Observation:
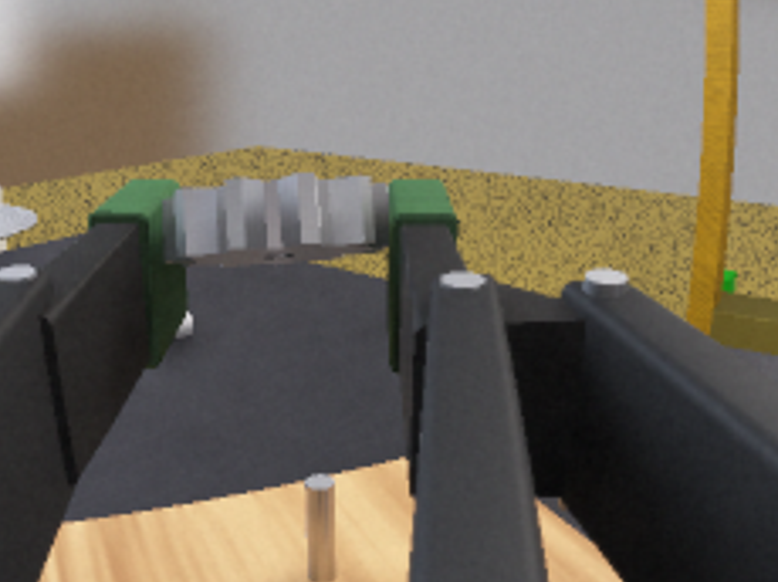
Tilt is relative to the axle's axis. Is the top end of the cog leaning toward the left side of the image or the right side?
Left side
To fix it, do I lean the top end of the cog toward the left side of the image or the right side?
Right side
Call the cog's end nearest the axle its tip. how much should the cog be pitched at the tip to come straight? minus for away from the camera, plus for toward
-21°
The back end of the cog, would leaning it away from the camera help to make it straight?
No
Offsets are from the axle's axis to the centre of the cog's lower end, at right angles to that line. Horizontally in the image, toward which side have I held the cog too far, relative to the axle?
The left.
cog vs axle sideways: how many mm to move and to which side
5.6 mm, right
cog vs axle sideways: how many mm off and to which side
5.6 mm, left
